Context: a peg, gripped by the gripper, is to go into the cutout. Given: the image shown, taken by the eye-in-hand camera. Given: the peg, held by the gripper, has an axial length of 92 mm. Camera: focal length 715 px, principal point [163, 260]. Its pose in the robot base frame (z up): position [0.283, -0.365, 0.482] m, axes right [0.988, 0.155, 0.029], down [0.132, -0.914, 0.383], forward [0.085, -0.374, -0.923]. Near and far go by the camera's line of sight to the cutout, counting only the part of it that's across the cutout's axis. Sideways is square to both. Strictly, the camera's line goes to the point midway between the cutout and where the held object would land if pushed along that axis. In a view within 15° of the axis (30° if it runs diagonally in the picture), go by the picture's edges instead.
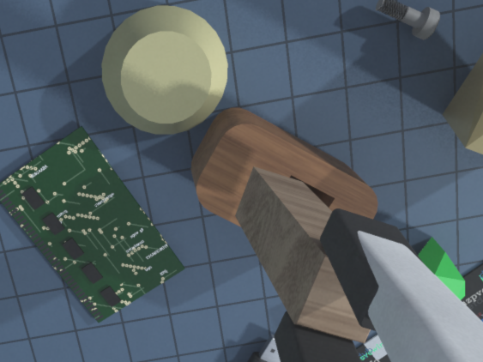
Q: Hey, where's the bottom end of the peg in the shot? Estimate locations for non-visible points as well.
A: [268, 198]

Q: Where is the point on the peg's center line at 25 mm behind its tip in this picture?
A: [283, 218]

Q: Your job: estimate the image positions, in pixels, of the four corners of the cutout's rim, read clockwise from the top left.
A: [291, 175], [335, 198], [307, 241], [264, 219]

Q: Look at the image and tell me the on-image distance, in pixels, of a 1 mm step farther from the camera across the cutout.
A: 2.4

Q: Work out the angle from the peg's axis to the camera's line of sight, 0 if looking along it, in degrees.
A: 20

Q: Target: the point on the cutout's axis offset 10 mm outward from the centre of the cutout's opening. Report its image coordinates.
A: [304, 217]

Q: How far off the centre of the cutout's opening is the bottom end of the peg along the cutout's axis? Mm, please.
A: 11.7 mm

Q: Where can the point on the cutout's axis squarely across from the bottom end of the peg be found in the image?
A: [305, 218]

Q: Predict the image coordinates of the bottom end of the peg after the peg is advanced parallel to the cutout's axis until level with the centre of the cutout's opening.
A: [263, 189]

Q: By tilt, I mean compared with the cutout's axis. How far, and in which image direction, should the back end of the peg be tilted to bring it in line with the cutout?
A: 3° to the left

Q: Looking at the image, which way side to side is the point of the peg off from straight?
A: Left

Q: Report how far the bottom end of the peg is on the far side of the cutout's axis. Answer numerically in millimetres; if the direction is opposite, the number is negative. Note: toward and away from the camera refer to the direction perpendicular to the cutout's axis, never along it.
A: -14.4

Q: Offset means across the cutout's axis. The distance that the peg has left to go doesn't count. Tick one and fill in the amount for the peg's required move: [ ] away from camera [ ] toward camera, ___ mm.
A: Away from camera, 14.4 mm

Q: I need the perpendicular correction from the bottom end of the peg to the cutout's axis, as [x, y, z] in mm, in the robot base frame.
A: [15.5, -5.7, 0.0]

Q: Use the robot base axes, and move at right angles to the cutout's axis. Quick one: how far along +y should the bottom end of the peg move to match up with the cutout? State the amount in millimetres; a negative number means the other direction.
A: -5.7

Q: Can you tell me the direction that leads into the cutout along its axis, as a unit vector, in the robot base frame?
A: [0.00, 0.00, -1.00]

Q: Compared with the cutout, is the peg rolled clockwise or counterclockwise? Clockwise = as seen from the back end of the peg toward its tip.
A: Counterclockwise

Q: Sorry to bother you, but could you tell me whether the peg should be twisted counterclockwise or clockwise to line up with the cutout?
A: Clockwise

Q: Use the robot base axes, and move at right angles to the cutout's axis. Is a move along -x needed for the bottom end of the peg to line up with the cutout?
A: No

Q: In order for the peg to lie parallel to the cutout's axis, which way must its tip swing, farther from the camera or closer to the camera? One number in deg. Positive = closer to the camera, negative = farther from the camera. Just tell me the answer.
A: 0

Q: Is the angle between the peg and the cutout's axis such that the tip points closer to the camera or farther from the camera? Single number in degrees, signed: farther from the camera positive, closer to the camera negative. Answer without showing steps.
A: 0

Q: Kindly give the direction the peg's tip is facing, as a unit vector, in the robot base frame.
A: [-0.03, -0.04, -1.00]
